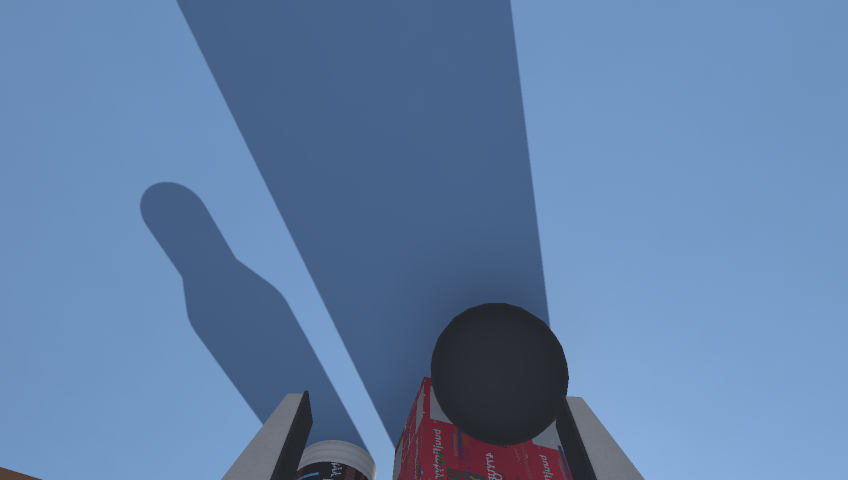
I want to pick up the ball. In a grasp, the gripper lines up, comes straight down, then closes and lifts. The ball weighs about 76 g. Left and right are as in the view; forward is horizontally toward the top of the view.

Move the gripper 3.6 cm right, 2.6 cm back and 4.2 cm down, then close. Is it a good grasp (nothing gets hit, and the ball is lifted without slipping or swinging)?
Yes.

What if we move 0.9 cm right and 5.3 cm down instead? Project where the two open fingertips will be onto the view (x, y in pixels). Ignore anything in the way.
[361, 318] and [545, 319]

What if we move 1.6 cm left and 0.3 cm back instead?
[266, 412] and [509, 416]

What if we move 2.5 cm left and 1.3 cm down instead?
[254, 378] and [480, 380]
